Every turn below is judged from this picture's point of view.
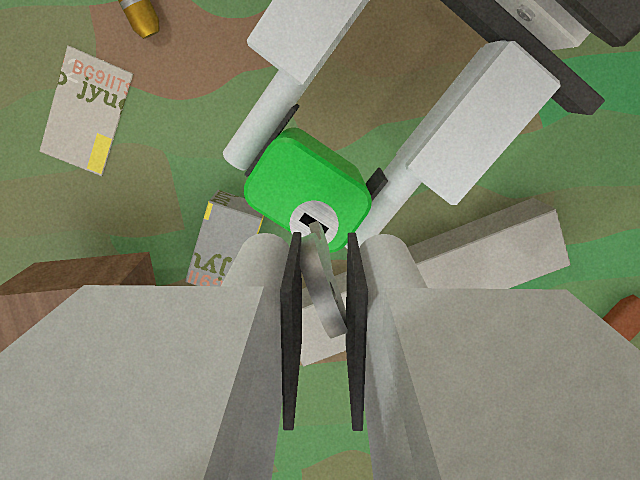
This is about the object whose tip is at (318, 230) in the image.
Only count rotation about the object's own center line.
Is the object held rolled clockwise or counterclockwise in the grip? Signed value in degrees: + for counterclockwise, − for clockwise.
21
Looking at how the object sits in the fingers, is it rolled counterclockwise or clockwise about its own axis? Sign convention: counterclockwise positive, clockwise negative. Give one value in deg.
21
